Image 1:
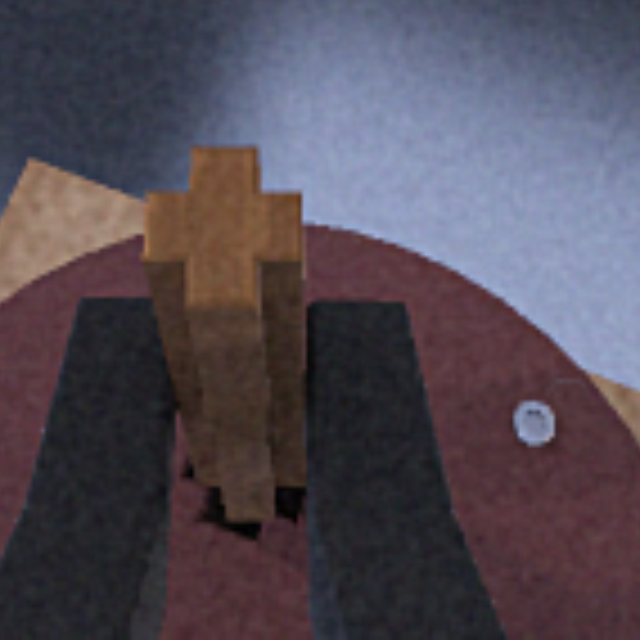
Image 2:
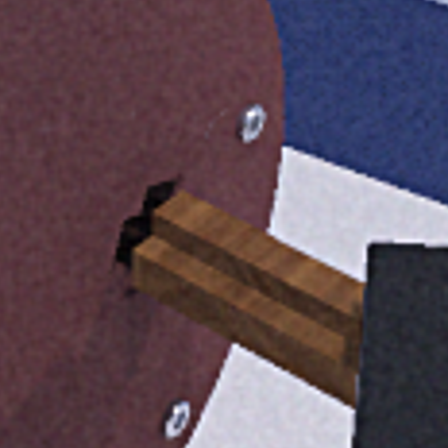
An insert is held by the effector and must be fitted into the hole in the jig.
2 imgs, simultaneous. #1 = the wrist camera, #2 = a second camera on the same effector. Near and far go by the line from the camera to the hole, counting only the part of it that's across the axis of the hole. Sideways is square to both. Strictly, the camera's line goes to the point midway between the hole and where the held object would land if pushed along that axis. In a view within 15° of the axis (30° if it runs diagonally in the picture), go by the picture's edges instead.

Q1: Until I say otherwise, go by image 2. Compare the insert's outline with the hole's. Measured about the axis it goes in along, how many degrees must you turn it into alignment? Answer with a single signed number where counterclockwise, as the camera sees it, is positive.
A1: -20 degrees

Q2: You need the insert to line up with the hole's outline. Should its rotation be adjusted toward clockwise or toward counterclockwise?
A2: It should be adjusted toward clockwise.

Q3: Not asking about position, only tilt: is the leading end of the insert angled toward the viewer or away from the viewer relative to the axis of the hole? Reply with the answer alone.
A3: Away
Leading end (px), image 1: (252, 460)
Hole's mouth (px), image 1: (250, 468)
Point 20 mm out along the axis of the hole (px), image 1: (252, 404)
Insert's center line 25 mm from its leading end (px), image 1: (244, 398)
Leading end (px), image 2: (165, 241)
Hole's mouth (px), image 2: (152, 236)
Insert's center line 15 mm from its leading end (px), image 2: (275, 299)
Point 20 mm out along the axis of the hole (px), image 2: (307, 313)
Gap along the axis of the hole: 2 mm
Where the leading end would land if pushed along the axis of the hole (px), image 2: (153, 235)
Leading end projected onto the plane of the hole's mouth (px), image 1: (251, 465)
